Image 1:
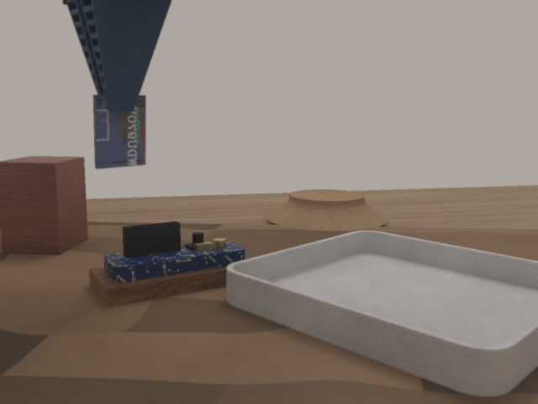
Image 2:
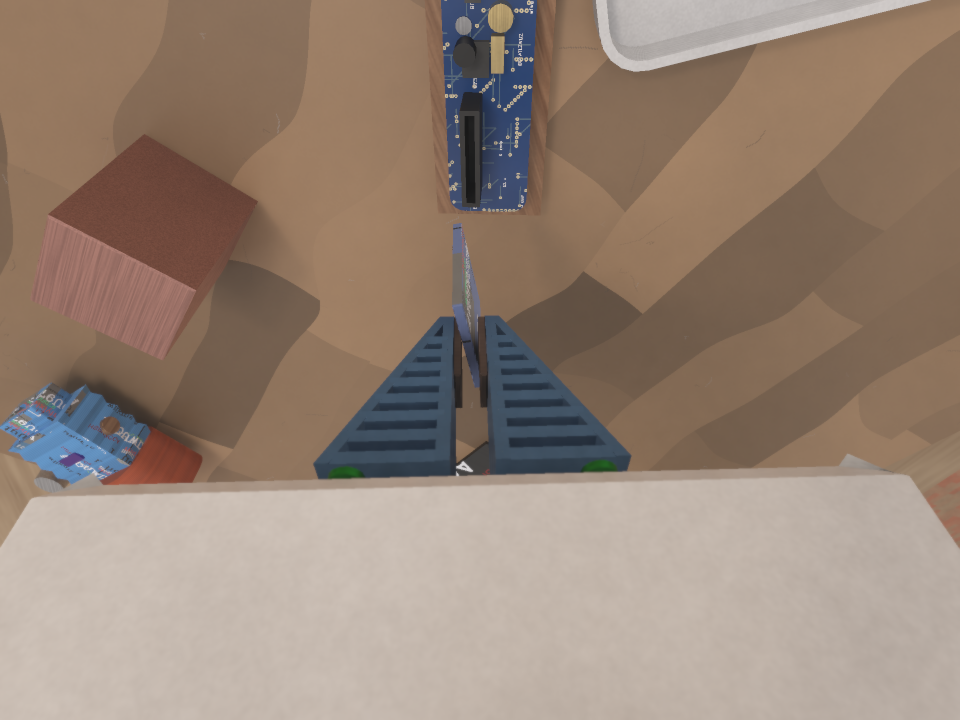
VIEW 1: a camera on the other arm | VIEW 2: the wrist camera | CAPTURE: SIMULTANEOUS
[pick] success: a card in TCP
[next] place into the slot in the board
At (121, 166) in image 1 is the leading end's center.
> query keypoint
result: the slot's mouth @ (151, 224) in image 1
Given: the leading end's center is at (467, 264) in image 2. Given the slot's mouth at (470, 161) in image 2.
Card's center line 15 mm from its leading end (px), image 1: (120, 133)
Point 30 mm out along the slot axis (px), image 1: (150, 162)
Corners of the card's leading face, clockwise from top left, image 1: (94, 168), (143, 164), (145, 164), (96, 169)
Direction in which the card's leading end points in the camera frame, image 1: [-0.05, 0.97, 0.24]
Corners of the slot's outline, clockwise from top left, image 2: (464, 116), (474, 116), (475, 203), (466, 203)
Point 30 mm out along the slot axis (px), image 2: (461, 217)
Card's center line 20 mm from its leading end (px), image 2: (468, 314)
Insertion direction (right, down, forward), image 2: [0.06, -0.69, 0.72]
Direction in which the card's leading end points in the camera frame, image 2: [-0.02, -0.69, 0.72]
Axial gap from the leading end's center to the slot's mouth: 28.6 mm
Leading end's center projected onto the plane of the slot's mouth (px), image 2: (474, 208)
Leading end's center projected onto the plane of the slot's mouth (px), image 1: (123, 228)

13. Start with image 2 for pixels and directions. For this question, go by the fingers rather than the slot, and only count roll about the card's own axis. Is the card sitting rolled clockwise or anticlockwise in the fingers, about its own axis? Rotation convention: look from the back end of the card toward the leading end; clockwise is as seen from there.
Anticlockwise

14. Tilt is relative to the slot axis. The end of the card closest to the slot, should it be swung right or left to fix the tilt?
It should be swung right.

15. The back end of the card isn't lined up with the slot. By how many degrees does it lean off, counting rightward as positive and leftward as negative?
+5°

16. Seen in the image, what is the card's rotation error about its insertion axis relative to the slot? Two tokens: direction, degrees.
anticlockwise 10

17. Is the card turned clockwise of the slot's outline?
No.

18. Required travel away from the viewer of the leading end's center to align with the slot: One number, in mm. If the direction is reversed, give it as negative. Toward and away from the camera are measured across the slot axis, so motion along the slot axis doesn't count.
-13.7

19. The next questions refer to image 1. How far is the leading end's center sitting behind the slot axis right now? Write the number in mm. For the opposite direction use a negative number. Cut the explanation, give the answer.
-5.2
